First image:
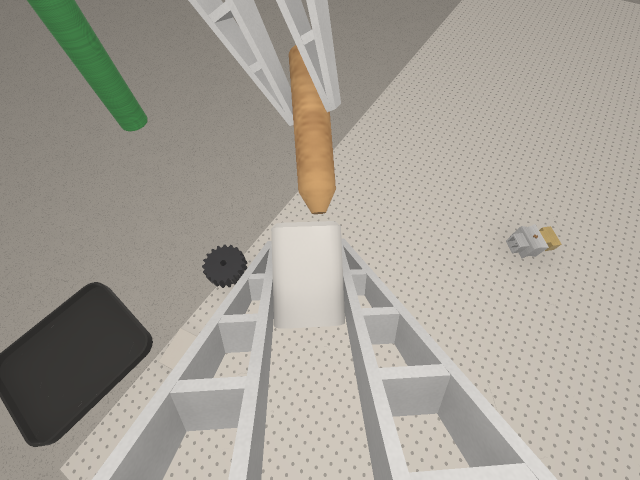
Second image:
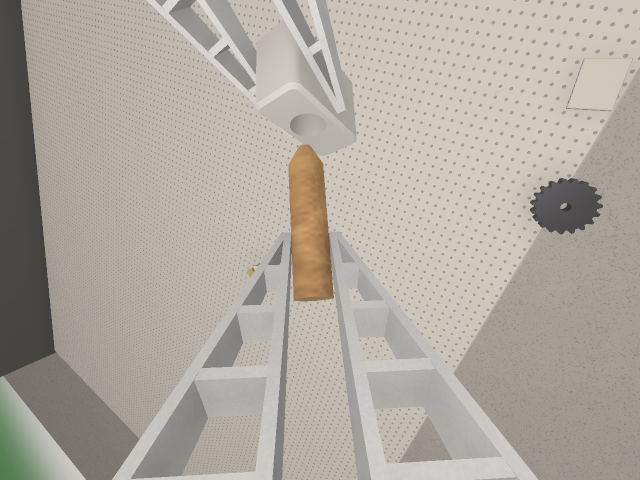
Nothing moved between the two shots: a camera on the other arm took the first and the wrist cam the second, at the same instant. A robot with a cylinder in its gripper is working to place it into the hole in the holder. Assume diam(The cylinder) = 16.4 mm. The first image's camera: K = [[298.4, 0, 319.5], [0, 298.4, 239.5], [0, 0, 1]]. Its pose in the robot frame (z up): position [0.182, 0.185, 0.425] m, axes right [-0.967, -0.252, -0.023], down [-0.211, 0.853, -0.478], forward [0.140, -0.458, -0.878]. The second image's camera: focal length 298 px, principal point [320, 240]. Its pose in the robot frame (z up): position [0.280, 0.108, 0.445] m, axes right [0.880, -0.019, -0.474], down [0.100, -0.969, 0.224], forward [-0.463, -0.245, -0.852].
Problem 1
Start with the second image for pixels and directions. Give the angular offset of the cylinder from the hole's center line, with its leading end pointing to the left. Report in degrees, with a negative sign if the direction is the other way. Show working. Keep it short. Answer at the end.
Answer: Leading end at [304, 148]
50 mm back along its center line: [310, 248]
If it were straight, that would be at [307, 249]
The difference has a component of 3.2 px to the right
At about 2.32 px/mm, that's 3.2 / 2.32 = 1.4 mm
Its rear end leans asin(1.4 / 50) = 2° that way, so its leading end points to the left
Final answer: +2
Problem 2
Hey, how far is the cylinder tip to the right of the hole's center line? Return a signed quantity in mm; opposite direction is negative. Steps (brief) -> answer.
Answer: Leading end at [304, 148], hole at [307, 125]
Gap along the axis ≈ 6.7 mm
Pushed straight in, it lands at [304, 135]
Its miss has a component of 3.8 px to the left
Scale that way ≈ 2.11 px/mm
Offset = 3.8 / 2.11 = 1.8 mm
Final answer: -1.8
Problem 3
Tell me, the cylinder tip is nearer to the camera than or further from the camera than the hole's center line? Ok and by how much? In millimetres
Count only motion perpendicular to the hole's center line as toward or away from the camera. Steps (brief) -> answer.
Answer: The second image: leading end at [304, 148], hole at [307, 125]
The first image: leading end at [318, 213], hole at [305, 228]
Let g be the gap along the axis, d the offset away from the second image's camera, and s the offset to the right in the second image
s ≈ -1.8 mm
In the second image it looks 10.0 mm out along the axis: 0.8 g + 0.6 d = 10.0
In the first image it looks 6.2 mm out along the axis: 1.0 g - 0.08 d - 0.06 s = 6.2
Solving: g = 6.7 mm, d = 7.7 mm
Final answer: Further, 7.7 mm
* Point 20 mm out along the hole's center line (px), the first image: [303, 180]
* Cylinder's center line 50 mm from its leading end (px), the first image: [310, 101]
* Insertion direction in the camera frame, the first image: [0.04, 1.00, -0.06]
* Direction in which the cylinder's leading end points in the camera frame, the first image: [0.07, 1.00, -0.05]
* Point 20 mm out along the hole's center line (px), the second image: [309, 164]
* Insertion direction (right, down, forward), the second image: [-0.04, -0.96, 0.27]
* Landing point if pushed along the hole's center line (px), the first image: [319, 228]
